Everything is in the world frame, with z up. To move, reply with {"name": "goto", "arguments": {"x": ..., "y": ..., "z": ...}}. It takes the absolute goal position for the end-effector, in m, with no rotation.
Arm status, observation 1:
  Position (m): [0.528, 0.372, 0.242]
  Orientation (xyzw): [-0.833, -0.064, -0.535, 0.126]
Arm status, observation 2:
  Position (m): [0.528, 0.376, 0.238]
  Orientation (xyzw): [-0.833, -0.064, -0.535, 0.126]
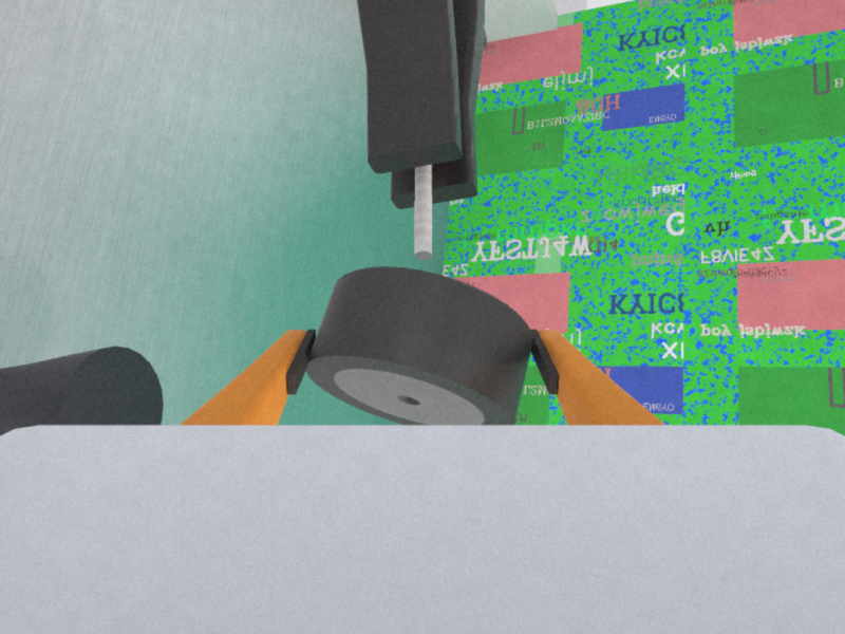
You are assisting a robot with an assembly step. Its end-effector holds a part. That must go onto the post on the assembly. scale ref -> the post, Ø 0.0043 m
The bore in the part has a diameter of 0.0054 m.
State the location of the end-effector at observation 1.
[0.528, 0.372, 0.242]

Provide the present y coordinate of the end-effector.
0.376 m

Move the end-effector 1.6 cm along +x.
{"name": "goto", "arguments": {"x": 0.544, "y": 0.376, "z": 0.238}}
